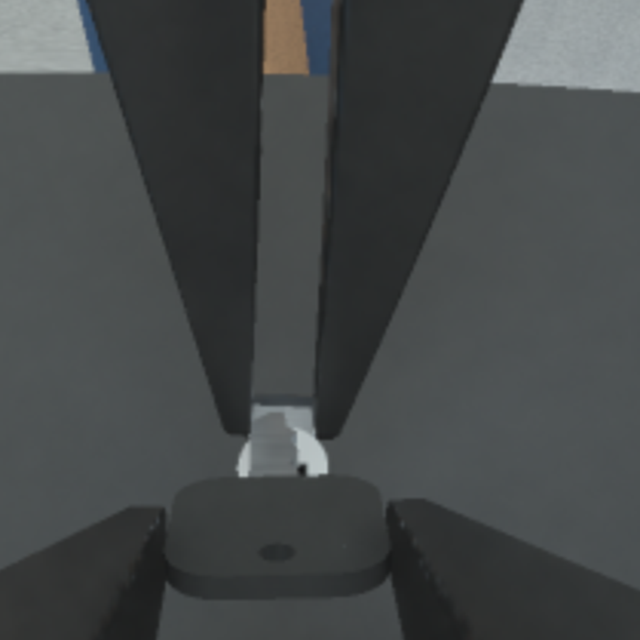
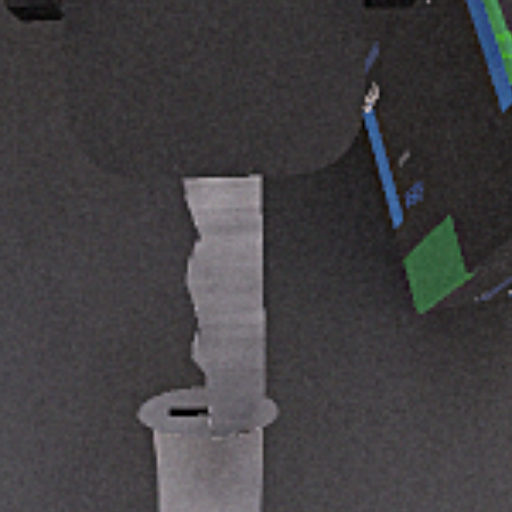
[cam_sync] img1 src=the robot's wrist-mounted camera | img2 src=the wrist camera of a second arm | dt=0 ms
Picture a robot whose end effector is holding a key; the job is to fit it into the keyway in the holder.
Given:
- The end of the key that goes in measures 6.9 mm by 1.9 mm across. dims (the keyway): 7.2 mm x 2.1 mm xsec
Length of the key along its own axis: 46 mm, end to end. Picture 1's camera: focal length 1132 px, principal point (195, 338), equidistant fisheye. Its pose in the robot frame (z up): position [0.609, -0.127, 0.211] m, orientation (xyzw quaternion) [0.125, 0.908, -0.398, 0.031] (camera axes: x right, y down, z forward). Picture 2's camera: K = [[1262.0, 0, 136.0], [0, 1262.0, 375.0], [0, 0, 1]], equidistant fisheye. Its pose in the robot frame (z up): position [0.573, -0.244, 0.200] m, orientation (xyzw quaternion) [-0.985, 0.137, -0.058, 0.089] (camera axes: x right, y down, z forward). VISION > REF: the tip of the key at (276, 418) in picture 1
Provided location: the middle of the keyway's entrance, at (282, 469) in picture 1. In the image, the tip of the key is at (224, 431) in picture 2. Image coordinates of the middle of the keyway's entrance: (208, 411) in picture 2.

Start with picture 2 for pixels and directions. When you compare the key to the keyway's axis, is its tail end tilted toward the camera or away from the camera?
away
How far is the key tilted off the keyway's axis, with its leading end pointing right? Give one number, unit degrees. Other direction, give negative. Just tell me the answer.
0.1
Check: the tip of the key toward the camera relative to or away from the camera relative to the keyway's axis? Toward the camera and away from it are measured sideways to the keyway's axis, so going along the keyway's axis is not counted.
toward
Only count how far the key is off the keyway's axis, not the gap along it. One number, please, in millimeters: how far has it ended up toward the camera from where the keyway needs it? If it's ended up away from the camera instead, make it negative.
+7.9 mm
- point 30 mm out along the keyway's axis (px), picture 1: (285, 556)
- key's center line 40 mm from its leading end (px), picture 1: (277, 557)
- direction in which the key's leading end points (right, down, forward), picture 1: [0.06, -0.31, 0.95]
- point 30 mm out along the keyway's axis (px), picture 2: (199, 85)
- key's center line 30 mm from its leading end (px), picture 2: (215, 79)
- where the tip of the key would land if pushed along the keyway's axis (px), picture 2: (224, 444)
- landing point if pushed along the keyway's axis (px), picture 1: (276, 416)
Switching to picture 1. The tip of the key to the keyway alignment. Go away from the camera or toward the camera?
away
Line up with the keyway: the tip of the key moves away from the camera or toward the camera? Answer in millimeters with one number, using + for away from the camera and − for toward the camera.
8.0
